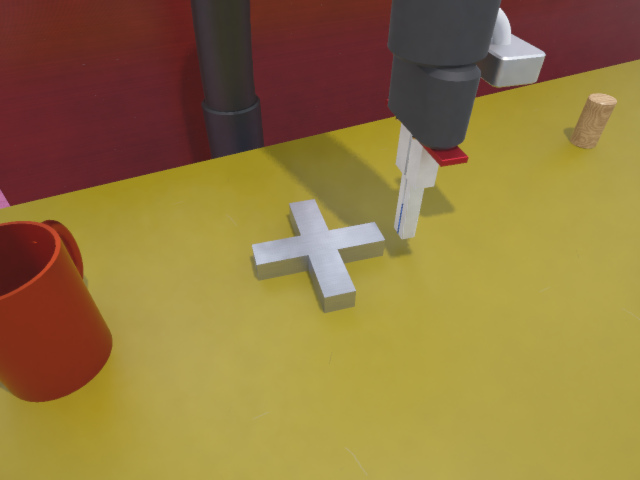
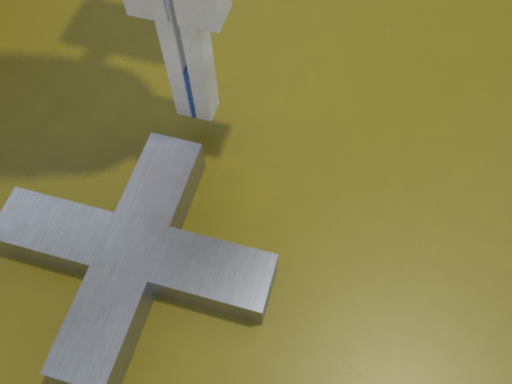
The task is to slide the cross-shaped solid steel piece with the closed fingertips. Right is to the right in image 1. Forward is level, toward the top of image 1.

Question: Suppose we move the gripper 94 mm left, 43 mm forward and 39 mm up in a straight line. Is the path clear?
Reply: Yes
